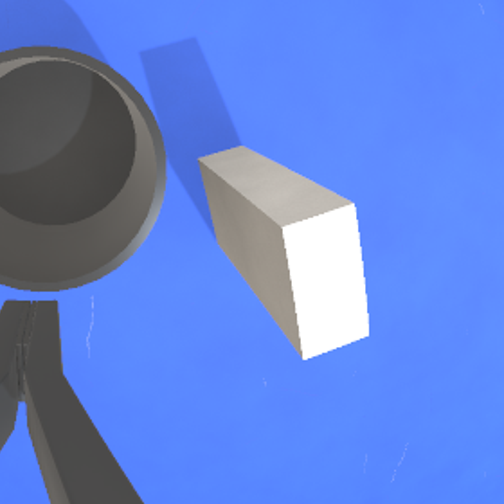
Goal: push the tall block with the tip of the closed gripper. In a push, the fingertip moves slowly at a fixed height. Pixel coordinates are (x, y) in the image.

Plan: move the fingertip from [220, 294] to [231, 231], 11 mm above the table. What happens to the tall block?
It slides along with almost no turn.
